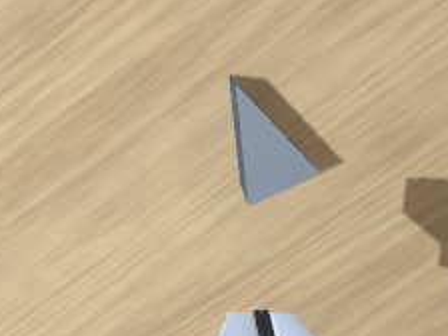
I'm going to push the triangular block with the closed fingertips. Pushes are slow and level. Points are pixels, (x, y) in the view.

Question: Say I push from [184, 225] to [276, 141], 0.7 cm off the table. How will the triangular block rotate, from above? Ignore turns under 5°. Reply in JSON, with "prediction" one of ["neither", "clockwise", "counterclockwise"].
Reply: {"prediction": "counterclockwise"}
